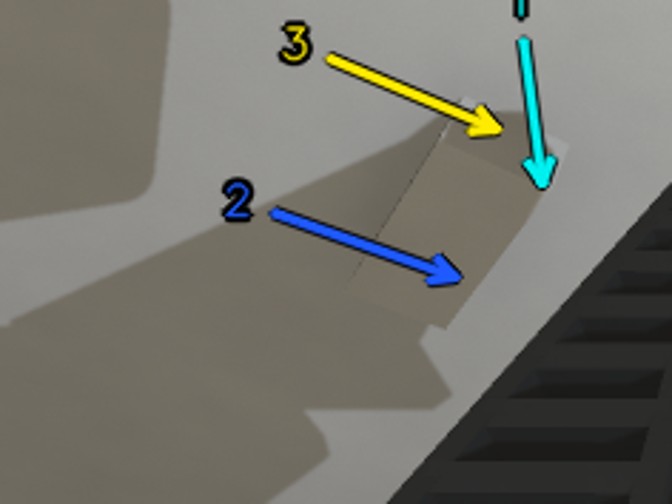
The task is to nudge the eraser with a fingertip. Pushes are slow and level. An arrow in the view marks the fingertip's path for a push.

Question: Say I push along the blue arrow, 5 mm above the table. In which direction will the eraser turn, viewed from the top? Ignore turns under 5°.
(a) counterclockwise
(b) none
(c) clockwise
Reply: a
